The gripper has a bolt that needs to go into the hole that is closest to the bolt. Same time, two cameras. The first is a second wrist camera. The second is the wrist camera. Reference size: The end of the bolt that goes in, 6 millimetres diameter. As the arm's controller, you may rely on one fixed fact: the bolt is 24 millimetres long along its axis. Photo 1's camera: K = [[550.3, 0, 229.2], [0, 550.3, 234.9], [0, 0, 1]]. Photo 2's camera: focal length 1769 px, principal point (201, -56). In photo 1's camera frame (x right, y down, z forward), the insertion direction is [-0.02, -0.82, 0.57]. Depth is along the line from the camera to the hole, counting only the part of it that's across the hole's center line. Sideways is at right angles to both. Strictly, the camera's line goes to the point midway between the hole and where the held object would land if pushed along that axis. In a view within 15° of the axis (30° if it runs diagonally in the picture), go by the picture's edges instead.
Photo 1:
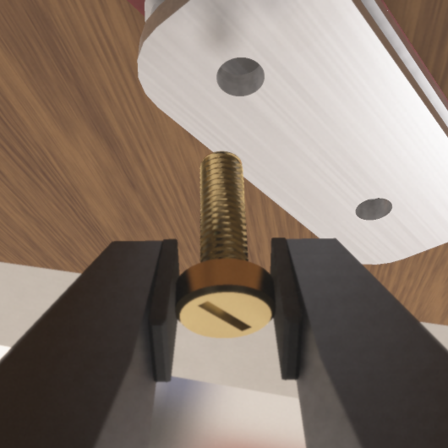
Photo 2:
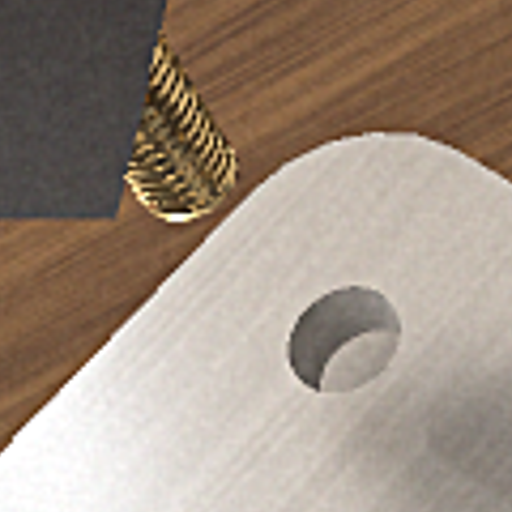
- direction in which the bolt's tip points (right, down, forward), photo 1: [-0.03, -0.79, 0.62]
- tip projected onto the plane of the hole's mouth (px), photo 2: (287, 311)
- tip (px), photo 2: (190, 179)
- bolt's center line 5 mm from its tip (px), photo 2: (156, 127)
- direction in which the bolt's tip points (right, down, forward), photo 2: [0.36, 0.66, 0.66]
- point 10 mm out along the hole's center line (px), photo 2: (278, 247)
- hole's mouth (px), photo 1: (240, 77)

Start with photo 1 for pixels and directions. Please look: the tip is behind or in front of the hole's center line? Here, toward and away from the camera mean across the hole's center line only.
behind

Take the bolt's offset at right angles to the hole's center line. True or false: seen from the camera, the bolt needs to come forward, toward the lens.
True
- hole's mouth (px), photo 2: (343, 338)
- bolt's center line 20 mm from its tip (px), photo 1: (224, 287)

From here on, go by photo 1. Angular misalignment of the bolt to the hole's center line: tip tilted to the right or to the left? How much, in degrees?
left, 1°
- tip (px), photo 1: (221, 165)
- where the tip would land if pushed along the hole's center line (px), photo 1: (220, 96)

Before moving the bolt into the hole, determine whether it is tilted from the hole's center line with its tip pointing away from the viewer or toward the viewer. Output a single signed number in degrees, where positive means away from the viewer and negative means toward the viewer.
+3

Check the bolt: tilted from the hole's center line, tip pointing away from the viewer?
yes

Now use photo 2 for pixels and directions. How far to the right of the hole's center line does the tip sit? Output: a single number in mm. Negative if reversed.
-1.8

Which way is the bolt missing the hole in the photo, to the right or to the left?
It's missing it to the left.
